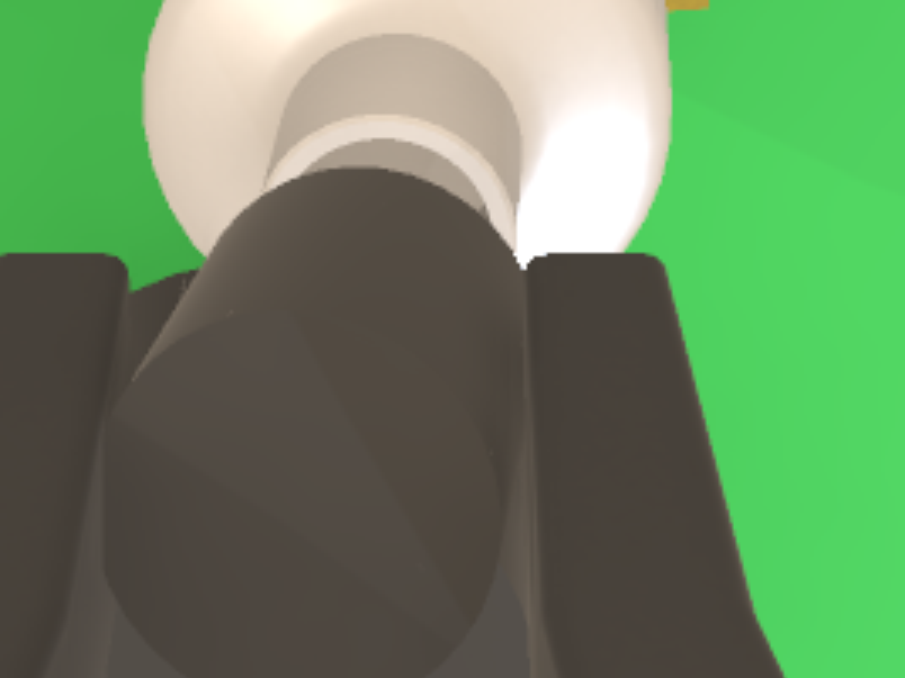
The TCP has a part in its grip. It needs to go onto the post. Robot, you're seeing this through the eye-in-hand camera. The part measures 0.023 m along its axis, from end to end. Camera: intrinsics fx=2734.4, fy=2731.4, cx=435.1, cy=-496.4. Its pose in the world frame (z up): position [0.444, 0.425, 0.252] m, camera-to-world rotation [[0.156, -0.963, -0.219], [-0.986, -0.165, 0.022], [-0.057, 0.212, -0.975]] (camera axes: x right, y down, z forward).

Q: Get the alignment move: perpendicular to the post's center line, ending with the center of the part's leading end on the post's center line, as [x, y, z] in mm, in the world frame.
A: [-1.6, -0.2, 0.0]

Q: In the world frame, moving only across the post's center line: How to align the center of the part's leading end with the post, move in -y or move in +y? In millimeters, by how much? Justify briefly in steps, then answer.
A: Move right ≈ 0.2 mm, along [0.01, -1.00, 0.00]
Move away from the camera ≈ 1.6 mm, along [-1.00, -0.01, 0.00]
y: 0.2 × -1.0 + 1.6 × -0.01 = -0.2 mm
So: -y, 0.2 mm

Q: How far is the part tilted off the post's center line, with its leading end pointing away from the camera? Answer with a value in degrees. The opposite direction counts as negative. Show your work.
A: If it were straight, the part would be seen about 30° from end-on
It's seen about 23° from end-on
Its rear end leans 30 - 23 = 7° toward the camera, so its leading end points away from the camera
So: 7

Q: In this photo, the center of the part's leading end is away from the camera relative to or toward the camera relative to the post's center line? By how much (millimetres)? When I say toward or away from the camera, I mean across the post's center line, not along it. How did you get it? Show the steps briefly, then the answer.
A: Leading end at (365, 339), post at (385, 238)
Gap along the axis ≈ 15.6 mm
Pushed straight on, it lands at (385, 214)
Its miss has a component of 23.3 px toward the camera
Scale that way ≈ 14.39 px/mm
Offset = 23.3 / 14.39 = 1.6 mm
So: Toward, 1.6 mm

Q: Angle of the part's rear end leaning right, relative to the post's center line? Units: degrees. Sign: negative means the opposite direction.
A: -5

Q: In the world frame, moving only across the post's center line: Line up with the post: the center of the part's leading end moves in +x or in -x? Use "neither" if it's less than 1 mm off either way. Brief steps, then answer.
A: Move right ≈ 0.2 mm, along [0.01, -1.00, 0.00]
Move away from the camera ≈ 1.6 mm, along [-1.00, -0.01, 0.00]
x: 0.2 × 0.01 + 1.6 × -1.0 = -1.6 mm
So: -x

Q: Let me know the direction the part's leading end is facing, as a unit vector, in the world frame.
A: [-0.13, -0.09, -0.99]

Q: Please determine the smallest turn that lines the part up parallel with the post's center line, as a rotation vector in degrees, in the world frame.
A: [5, -8, 0]
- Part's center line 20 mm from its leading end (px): (305, 485)
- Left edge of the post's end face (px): (256, 216)
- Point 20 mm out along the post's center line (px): (358, 405)
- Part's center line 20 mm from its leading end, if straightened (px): (333, 539)
